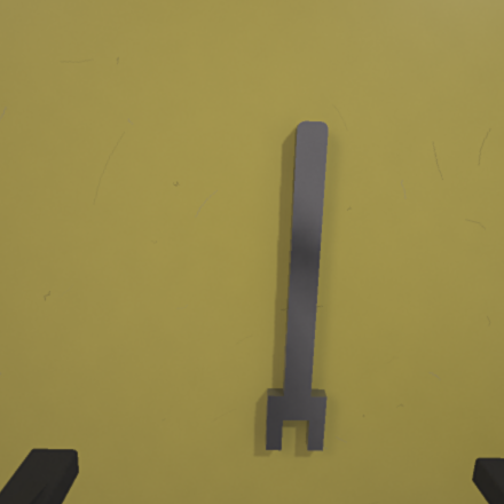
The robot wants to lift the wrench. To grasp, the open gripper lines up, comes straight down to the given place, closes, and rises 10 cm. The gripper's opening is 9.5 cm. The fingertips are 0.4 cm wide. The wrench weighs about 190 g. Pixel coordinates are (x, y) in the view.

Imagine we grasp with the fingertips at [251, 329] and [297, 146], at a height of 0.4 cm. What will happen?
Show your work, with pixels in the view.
Way in: a finger hits the wrench at [298, 124].
Answer: A finger hits the wrench on the way in.
